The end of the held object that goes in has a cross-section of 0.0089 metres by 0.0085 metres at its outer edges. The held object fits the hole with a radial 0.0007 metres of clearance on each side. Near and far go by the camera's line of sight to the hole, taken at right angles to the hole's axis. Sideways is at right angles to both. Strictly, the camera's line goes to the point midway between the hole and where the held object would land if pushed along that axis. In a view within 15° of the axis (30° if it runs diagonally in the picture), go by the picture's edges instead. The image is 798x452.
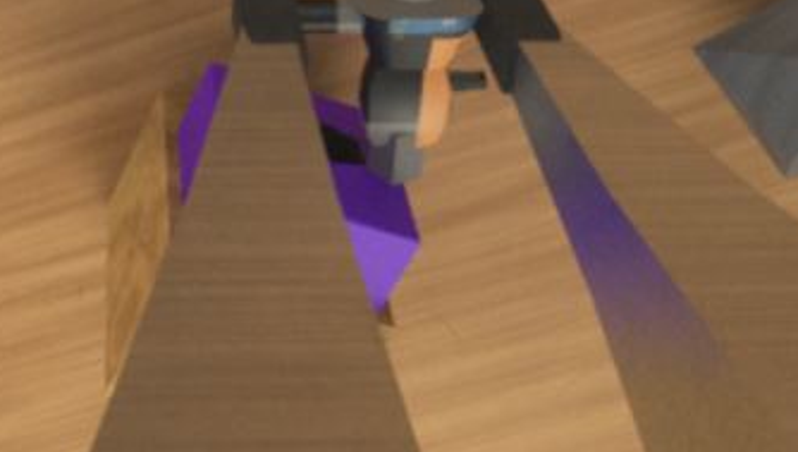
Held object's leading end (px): (395,169)
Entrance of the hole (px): (337,144)
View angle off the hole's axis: 59 degrees
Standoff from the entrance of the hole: 2 mm
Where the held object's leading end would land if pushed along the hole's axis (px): (391,176)
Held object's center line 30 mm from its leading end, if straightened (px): (478,28)

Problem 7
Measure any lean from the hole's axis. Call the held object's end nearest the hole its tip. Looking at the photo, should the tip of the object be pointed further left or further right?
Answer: It should be pointed further left.

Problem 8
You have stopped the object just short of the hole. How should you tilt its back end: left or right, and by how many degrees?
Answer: Right, 19°

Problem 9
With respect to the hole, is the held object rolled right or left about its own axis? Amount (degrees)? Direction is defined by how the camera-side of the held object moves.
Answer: 0 degrees
